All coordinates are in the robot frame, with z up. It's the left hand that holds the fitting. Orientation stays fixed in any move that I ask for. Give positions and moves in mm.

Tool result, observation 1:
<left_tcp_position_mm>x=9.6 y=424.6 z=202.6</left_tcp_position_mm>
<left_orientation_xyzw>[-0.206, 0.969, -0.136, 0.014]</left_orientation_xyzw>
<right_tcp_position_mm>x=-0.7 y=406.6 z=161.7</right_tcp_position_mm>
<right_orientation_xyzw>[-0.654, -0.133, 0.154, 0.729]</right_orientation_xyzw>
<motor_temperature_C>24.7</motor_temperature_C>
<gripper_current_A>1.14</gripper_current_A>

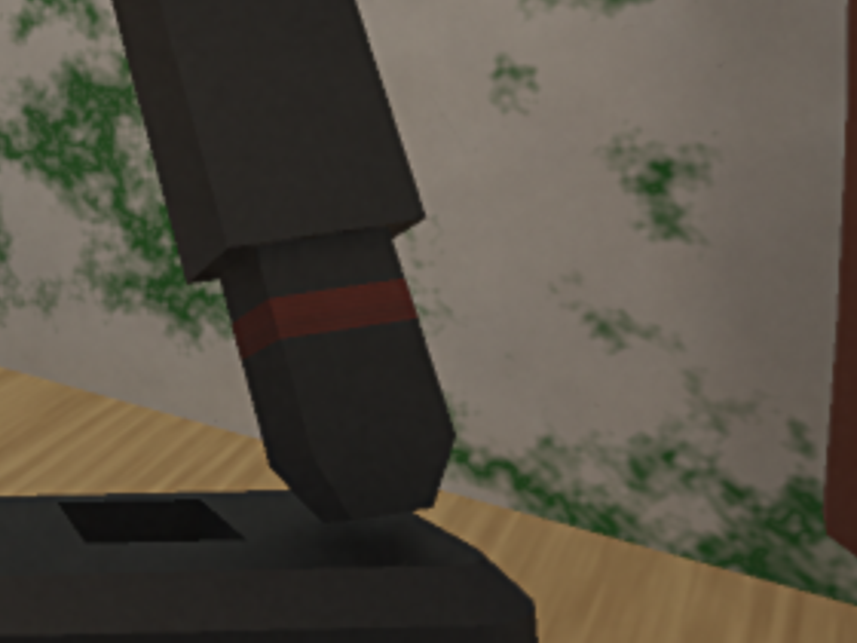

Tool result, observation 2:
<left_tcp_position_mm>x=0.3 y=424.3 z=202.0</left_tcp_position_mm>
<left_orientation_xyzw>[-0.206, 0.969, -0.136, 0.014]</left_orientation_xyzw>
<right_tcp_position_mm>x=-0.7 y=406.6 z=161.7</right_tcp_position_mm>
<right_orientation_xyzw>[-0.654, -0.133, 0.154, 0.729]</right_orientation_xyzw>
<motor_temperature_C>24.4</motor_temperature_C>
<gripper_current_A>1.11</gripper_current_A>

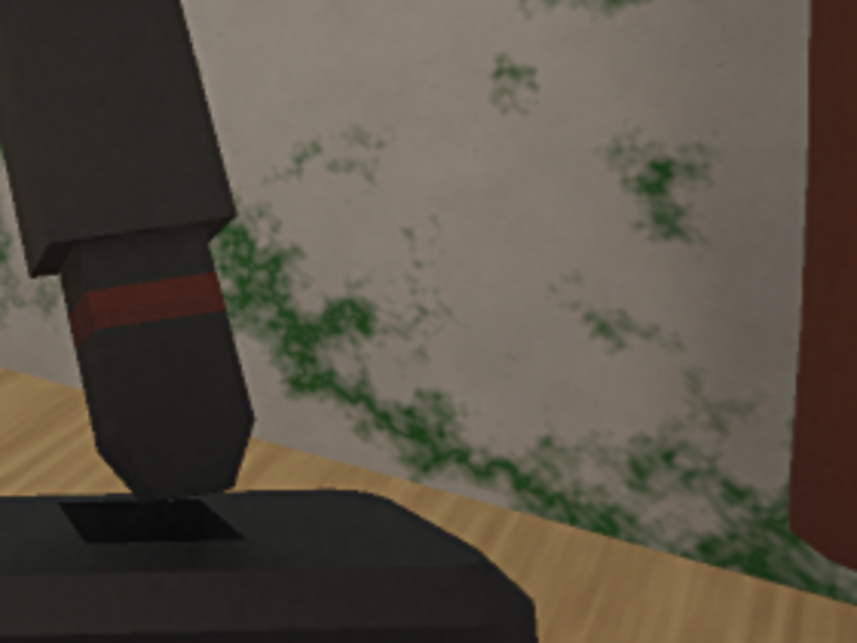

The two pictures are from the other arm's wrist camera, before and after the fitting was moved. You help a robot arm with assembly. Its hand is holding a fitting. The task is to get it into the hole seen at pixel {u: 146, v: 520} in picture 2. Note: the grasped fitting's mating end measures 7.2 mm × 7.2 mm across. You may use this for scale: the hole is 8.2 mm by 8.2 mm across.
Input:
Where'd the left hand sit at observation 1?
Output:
x=9.6 y=424.6 z=202.6
